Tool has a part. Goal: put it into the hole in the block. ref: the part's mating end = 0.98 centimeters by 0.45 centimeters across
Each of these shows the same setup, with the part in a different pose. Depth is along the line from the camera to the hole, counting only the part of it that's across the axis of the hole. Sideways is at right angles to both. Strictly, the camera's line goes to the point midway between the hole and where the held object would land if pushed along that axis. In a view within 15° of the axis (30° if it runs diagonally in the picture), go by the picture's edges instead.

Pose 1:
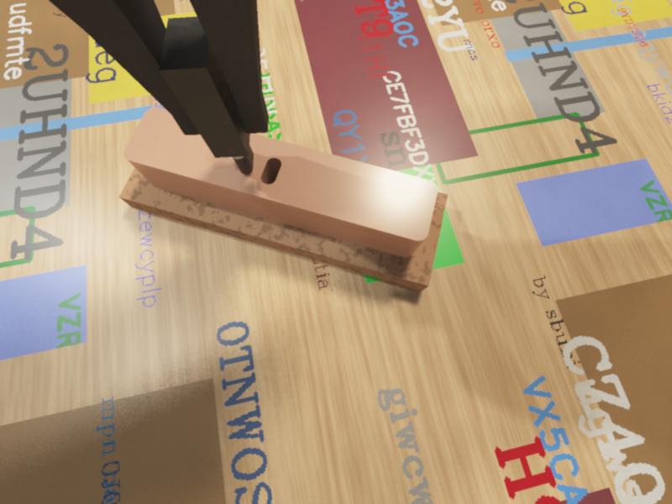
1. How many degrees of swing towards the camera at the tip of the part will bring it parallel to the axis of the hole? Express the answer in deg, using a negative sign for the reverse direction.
-2.3
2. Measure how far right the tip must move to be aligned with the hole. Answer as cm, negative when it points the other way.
+0.7
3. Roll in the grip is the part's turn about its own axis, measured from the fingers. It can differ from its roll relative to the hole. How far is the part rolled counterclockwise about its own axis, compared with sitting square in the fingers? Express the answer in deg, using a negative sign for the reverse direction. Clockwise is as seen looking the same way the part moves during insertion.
0.0
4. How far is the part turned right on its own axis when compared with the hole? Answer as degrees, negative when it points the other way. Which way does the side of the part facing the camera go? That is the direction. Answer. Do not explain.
+18.1
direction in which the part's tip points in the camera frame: [0.04, 0.32, 0.95]

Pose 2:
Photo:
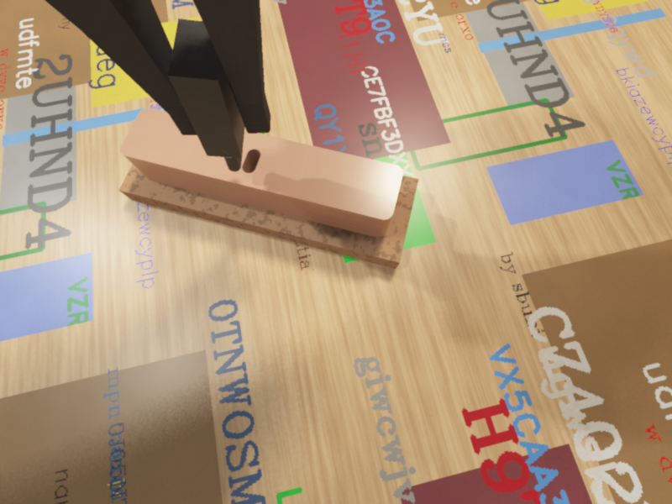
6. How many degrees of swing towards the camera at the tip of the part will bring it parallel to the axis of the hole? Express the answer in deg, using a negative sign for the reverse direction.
+5.1
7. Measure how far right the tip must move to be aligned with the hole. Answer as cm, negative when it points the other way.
+0.5
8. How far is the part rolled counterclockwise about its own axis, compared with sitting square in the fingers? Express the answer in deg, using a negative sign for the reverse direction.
-3.1
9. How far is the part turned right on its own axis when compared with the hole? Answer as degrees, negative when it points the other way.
+14.4
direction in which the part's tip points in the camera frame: [-0.11, 0.26, 0.96]

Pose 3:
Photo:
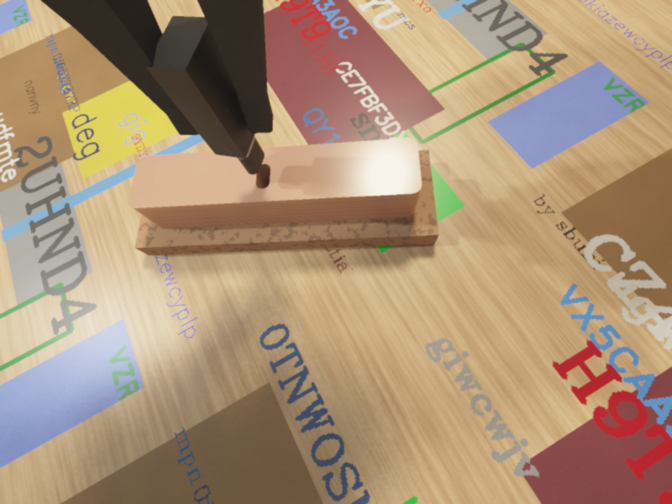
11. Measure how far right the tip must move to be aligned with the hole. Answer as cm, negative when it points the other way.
0.0
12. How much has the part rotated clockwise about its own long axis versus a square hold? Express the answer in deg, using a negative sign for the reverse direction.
+16.6
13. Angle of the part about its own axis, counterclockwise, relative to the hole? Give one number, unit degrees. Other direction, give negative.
-15.1
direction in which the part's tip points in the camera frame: [0.15, 0.33, 0.93]

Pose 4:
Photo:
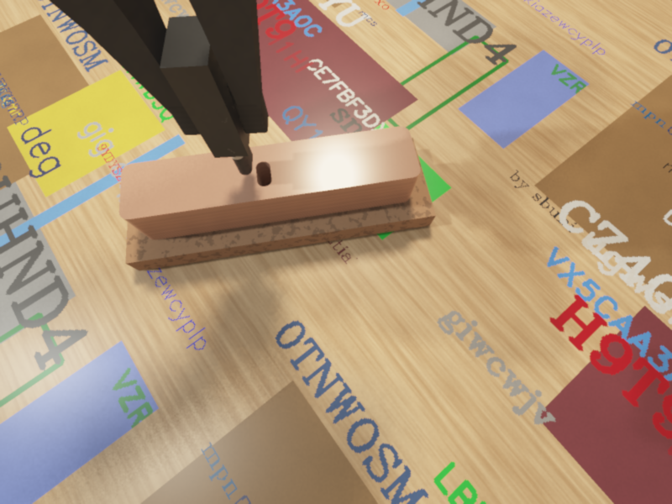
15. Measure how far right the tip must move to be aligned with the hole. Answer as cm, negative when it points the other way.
+0.4
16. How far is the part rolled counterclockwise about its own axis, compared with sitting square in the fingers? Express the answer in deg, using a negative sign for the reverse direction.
+0.4
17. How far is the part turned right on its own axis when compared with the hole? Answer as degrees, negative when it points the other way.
-7.1
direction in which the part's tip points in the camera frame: [0.03, 0.34, 0.94]

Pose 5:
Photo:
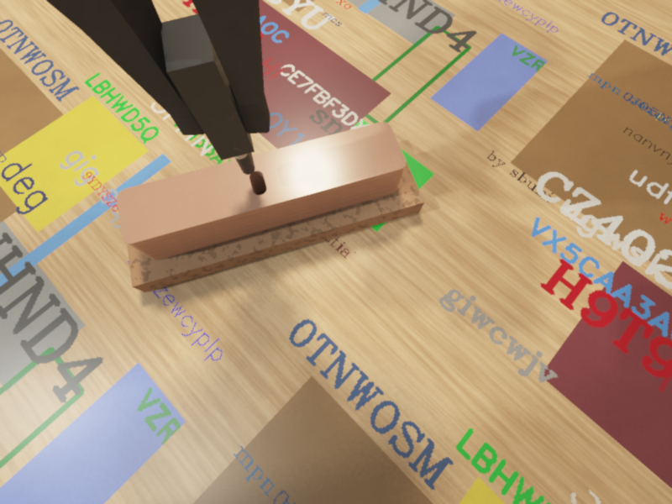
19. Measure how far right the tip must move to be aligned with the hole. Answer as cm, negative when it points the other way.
+0.1
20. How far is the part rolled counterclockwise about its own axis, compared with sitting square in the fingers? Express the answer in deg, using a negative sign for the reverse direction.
+13.6
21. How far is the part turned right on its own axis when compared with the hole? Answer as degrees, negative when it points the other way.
-2.0
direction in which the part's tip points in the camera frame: [0.04, 0.33, 0.94]

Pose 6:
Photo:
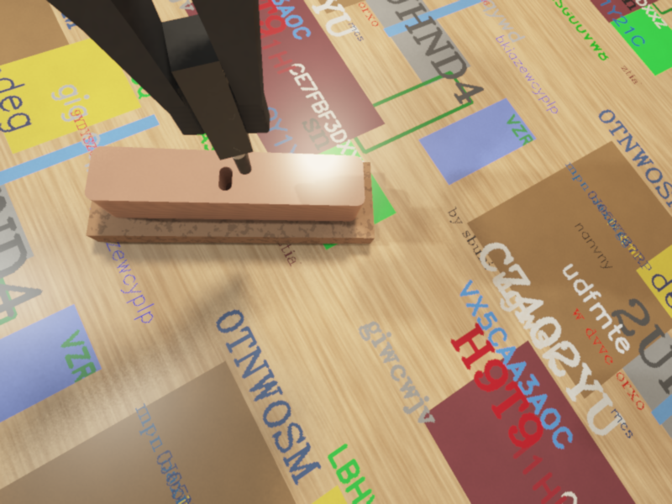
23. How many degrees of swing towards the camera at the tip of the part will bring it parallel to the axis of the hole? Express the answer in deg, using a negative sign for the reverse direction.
-6.9
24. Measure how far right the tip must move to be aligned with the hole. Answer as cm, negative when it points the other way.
-0.8
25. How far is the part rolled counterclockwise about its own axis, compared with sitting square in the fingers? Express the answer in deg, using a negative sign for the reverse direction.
+15.3
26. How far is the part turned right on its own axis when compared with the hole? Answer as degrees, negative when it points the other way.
+15.3
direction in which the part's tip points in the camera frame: [0.00, 0.33, 0.94]
